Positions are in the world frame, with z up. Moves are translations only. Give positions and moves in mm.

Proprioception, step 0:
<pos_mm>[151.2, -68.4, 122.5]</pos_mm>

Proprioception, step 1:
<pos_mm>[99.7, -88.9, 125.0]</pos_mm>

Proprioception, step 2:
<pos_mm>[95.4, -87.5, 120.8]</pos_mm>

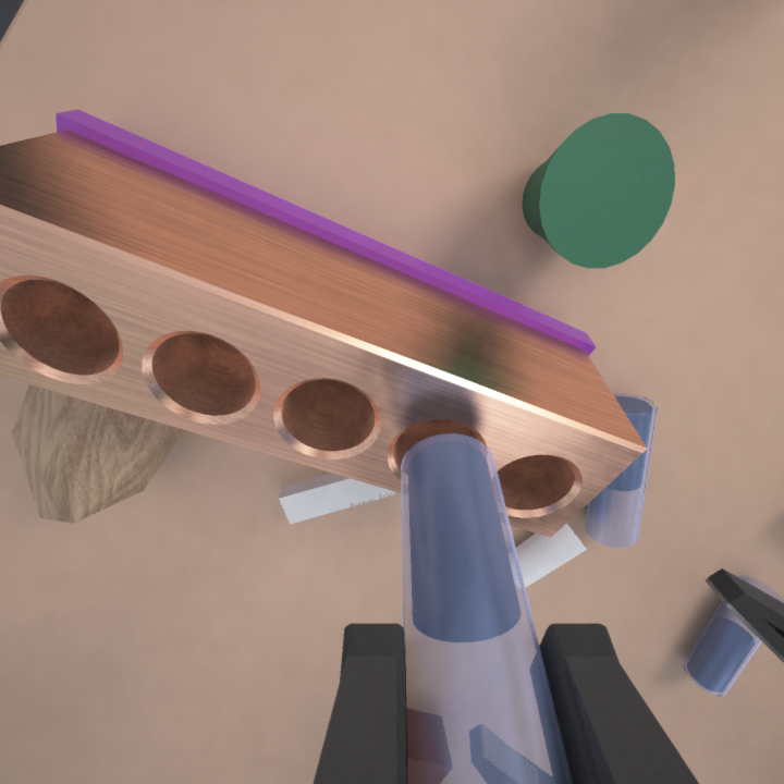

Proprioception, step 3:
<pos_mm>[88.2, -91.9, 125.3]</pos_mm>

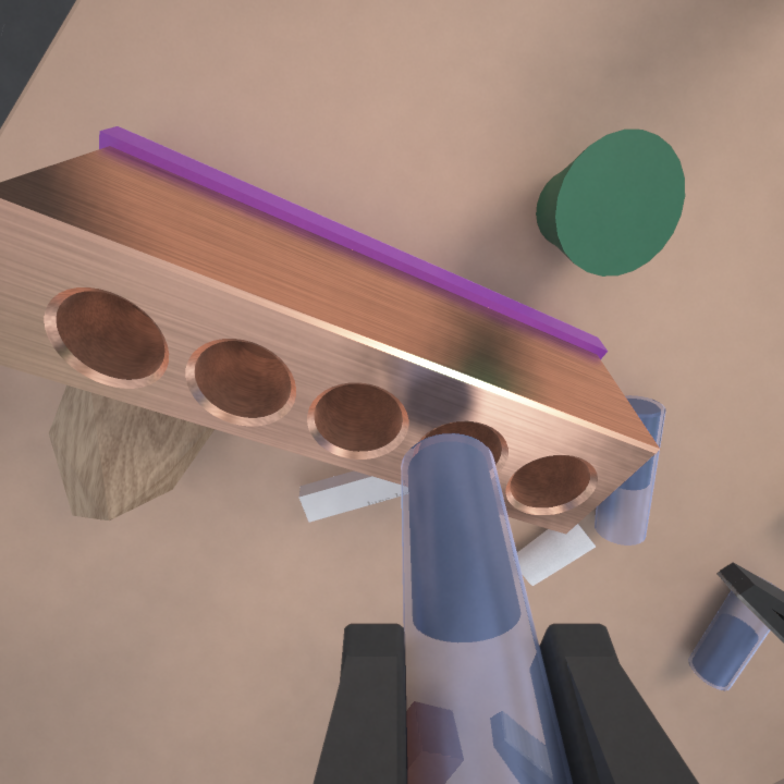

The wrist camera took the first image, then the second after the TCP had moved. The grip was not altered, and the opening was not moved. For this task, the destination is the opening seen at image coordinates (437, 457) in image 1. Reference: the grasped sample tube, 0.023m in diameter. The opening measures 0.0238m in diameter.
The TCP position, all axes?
[88.2, -91.9, 125.3]
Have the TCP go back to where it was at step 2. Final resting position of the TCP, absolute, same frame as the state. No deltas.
[95.4, -87.5, 120.8]
